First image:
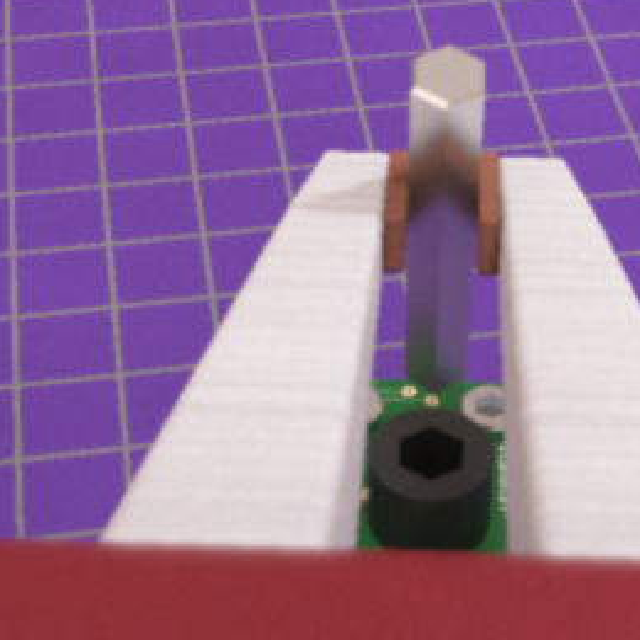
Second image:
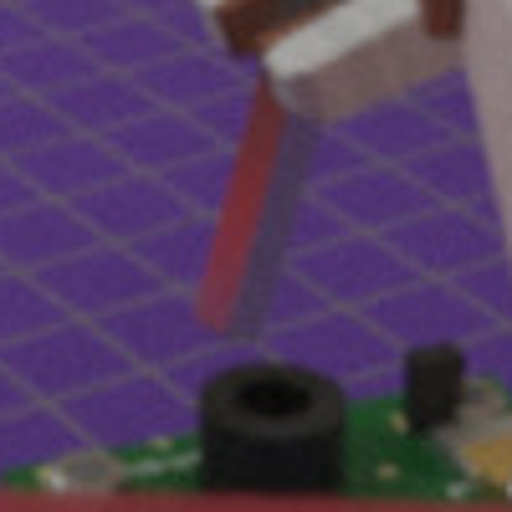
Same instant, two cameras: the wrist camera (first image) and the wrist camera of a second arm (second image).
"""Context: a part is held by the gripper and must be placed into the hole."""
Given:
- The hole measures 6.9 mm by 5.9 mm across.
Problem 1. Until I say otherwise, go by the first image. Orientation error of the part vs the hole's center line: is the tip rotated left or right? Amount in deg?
0°
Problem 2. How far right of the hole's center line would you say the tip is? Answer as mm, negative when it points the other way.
+0.2
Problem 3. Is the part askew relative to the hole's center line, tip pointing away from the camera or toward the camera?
away
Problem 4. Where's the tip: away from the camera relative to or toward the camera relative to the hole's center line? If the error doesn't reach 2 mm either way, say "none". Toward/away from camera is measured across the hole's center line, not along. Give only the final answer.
away
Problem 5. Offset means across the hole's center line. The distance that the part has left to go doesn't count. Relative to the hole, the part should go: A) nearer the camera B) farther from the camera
A
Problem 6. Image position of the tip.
(435, 366)
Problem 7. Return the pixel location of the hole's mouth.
(431, 453)
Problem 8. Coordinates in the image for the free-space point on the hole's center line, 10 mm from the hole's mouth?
(433, 374)
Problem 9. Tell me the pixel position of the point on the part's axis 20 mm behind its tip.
(441, 239)
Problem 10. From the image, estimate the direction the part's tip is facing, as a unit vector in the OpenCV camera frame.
[-0.03, 0.60, 0.80]
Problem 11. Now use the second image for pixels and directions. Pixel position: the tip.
(228, 324)
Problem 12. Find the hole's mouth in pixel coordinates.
(273, 398)
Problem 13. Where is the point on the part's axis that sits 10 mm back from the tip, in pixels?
(261, 205)
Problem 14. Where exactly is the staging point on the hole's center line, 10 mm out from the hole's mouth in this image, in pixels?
(277, 284)
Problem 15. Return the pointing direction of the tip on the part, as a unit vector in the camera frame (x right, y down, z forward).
[-0.24, 0.94, 0.25]
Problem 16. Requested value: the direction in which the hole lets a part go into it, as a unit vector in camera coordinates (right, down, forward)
[-0.01, 0.94, 0.35]
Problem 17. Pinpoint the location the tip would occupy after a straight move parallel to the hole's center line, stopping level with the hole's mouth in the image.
(225, 406)
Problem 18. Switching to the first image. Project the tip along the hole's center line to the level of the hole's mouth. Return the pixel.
(433, 421)
